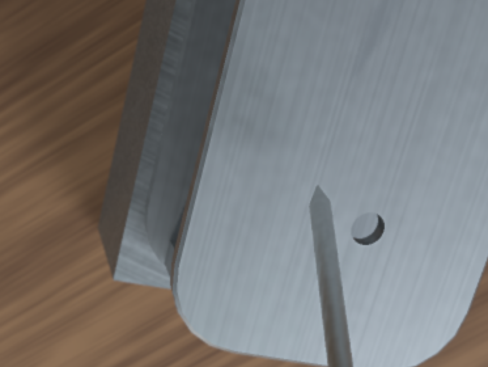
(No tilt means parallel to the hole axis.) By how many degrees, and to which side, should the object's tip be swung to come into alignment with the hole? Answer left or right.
6 degrees, left
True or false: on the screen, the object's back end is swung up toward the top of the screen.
False
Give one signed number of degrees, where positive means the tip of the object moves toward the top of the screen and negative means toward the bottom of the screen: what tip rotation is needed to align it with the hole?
-20
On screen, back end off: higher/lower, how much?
Lower, 20°
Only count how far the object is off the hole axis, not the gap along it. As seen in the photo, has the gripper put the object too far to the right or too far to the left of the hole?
It has put it too far to the left.
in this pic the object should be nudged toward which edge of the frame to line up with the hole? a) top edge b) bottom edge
b
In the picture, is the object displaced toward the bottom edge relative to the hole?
No
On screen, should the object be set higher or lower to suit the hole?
lower
